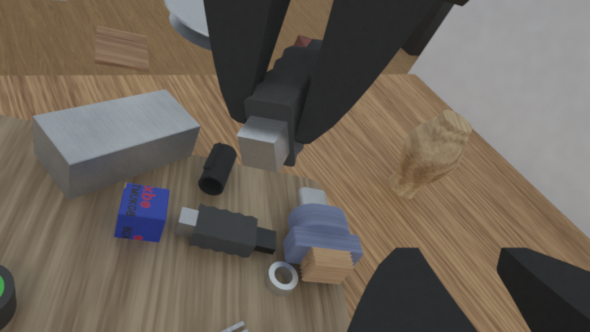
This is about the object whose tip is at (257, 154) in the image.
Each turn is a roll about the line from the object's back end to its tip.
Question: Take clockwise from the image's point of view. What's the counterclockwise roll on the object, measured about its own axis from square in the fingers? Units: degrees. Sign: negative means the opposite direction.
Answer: 12
